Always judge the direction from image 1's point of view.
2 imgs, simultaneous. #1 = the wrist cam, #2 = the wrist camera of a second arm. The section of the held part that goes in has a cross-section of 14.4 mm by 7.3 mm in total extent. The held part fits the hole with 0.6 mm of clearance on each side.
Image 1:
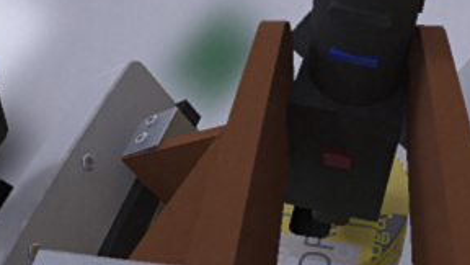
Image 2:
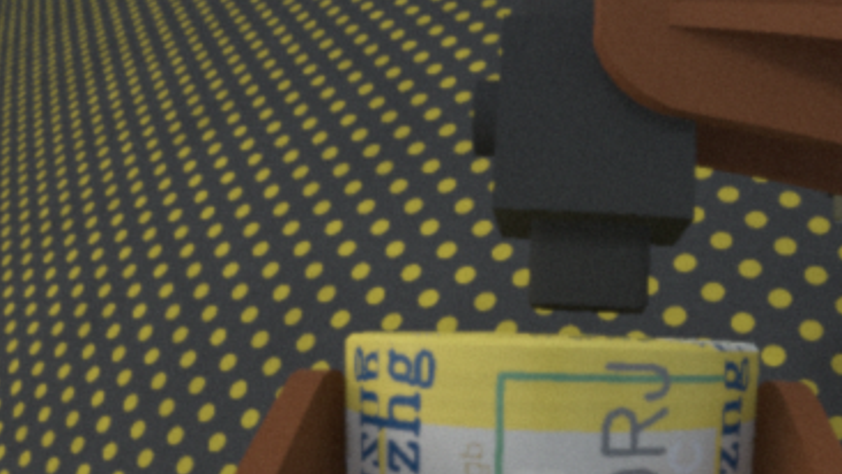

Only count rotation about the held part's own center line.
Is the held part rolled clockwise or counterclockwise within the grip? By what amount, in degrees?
Clockwise, 8°
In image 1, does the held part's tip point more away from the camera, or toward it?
Away
